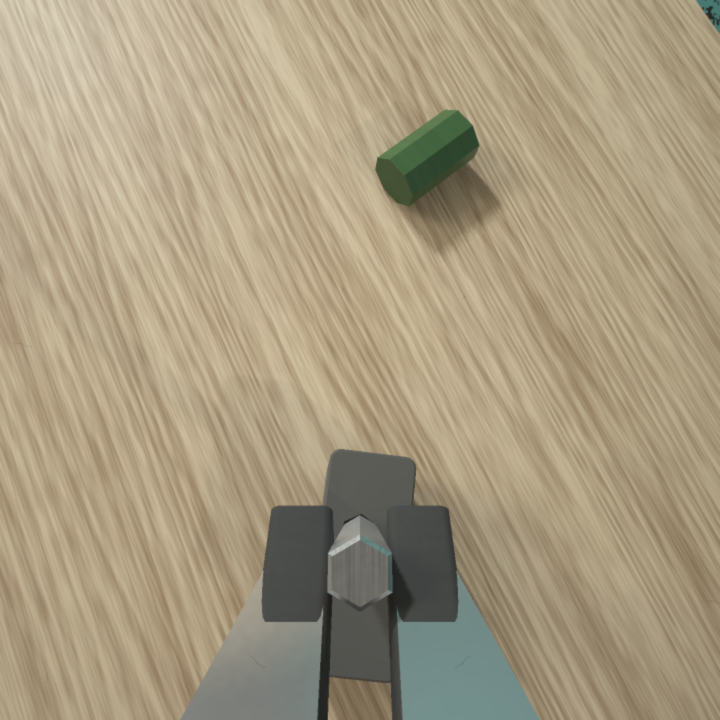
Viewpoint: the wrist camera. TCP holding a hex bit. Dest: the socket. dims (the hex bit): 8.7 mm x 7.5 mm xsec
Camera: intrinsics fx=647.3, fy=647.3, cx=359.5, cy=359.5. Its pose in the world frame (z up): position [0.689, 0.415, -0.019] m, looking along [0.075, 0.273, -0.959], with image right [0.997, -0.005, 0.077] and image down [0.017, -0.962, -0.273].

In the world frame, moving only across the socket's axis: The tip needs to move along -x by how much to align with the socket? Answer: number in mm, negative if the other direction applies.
0.1

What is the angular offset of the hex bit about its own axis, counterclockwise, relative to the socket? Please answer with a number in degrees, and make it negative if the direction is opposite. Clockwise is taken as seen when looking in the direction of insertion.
7

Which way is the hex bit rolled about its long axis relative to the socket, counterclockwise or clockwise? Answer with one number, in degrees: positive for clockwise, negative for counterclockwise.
-7

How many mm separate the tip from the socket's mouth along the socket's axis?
Hard to tell when looking along the axis: probably 0 to 12 mm. A side view would settle it.
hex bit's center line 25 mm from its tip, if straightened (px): [369, 531]

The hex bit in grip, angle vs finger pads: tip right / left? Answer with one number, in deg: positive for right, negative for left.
0

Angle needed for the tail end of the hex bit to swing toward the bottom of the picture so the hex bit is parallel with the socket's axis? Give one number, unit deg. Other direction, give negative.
-4
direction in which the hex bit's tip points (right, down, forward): [0.00, 0.21, 0.98]
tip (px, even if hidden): [360, 533]
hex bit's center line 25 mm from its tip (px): [360, 540]

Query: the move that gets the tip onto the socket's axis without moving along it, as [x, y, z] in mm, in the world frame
[-0.1, 0.1, 0.0]

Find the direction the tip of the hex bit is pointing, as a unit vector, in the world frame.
[0.08, 0.07, -0.99]

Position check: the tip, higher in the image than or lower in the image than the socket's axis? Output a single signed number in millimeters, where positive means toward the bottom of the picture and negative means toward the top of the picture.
0.1
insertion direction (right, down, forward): [-0.08, 0.27, 0.96]

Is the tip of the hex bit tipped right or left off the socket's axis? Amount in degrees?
4 degrees right

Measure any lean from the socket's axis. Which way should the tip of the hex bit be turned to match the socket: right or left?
Left

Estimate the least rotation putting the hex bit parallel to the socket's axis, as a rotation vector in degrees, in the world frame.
[-4, 4, 0]
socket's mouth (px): [359, 533]
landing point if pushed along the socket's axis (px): [359, 533]
